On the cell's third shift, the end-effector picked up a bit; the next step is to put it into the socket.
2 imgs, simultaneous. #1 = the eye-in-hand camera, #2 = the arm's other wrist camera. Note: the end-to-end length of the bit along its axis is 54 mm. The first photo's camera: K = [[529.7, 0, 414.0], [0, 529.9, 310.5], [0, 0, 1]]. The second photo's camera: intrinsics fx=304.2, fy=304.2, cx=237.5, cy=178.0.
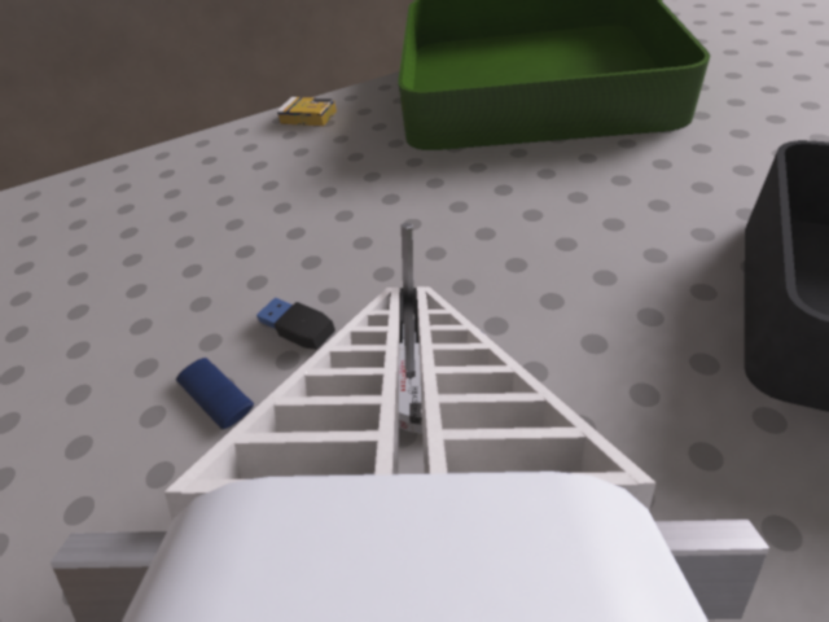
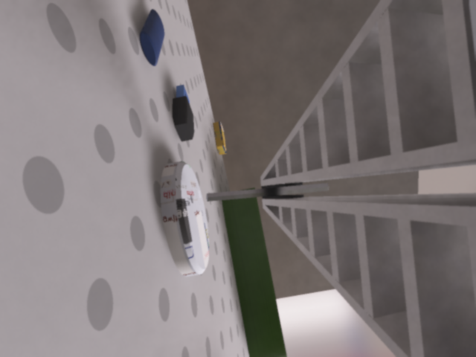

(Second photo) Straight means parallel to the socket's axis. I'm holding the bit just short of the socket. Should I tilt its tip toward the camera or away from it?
Away from the camera.

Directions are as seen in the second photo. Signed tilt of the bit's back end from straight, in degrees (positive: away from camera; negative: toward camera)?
+12°

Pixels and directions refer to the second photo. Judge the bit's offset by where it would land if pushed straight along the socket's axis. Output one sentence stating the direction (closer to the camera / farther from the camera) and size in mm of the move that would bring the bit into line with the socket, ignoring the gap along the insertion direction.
Move it 3 mm farther from the camera.

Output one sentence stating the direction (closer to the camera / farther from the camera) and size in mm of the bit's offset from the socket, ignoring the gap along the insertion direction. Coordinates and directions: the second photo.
The bit is 3 mm closer to the camera.

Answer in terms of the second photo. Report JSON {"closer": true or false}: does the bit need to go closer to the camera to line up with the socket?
{"closer": false}

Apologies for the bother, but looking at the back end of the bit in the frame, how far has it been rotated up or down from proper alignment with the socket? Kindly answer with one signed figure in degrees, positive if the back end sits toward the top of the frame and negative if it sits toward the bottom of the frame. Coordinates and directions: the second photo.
-6°

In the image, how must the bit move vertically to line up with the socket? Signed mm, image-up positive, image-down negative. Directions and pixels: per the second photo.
+1 mm

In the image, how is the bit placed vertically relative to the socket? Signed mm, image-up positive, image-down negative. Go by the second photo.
-1 mm
